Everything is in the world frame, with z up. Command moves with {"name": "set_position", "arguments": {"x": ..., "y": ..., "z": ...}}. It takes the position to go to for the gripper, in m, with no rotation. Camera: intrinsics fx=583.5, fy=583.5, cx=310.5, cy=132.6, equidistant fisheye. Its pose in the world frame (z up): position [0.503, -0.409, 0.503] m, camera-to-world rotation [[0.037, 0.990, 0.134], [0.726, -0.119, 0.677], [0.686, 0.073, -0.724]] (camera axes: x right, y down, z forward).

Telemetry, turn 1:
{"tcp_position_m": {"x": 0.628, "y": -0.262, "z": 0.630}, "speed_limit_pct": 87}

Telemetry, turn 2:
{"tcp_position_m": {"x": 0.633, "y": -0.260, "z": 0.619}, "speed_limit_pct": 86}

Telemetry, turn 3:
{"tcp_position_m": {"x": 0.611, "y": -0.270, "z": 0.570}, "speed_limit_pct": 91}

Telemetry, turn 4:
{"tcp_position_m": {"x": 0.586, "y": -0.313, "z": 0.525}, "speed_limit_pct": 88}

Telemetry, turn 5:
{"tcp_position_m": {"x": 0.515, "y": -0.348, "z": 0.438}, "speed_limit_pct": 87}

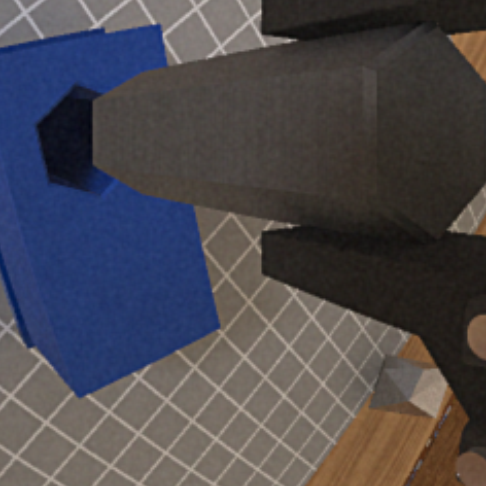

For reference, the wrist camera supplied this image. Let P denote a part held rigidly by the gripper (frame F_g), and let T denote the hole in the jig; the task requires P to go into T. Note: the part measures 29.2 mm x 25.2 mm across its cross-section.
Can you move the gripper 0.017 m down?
{"name": "set_position", "arguments": {"x": 0.515, "y": -0.348, "z": 0.421}}

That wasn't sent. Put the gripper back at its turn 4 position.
{"name": "set_position", "arguments": {"x": 0.586, "y": -0.313, "z": 0.525}}
